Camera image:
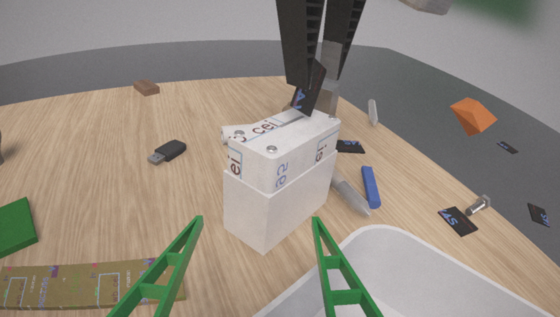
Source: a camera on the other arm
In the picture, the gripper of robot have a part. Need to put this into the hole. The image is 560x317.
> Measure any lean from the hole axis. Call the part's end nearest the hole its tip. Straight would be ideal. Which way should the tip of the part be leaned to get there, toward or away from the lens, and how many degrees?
Away from the lens, 28°
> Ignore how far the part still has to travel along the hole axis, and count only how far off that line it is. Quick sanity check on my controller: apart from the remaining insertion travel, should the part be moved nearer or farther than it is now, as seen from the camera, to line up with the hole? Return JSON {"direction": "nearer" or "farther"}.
{"direction": "farther"}
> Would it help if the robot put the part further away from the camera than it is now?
Yes
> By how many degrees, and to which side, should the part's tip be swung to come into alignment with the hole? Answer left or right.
12 degrees, right
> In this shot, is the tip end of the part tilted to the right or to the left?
It's tilted to the left.
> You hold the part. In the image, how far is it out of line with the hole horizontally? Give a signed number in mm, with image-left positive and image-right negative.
-4.2 mm
